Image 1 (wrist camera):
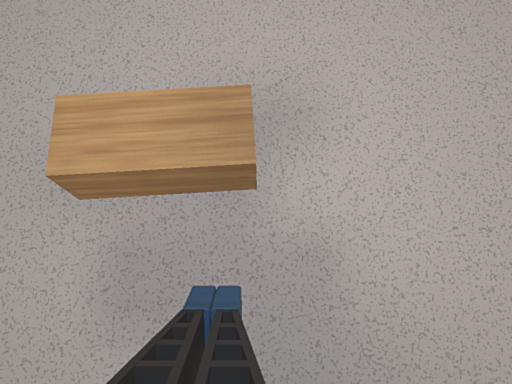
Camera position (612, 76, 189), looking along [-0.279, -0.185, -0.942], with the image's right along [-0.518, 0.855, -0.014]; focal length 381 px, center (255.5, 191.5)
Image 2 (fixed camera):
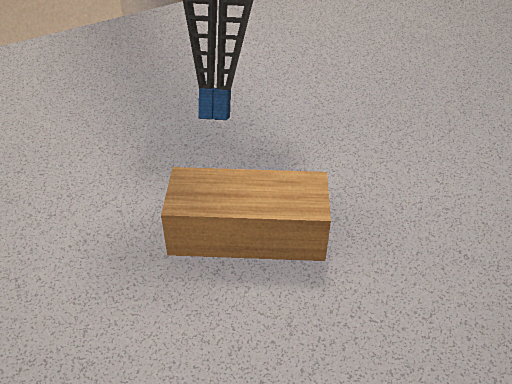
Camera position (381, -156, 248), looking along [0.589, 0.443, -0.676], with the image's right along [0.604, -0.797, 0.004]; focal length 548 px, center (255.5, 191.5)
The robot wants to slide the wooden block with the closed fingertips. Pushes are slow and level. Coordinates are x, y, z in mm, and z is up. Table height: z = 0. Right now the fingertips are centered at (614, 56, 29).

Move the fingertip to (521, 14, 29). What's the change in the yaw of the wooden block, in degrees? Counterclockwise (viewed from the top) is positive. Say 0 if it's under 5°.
43

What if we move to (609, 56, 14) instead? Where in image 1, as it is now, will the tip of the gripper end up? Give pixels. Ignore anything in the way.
(226, 296)

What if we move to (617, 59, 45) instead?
(216, 313)

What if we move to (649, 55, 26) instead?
(167, 383)

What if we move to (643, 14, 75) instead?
(23, 305)
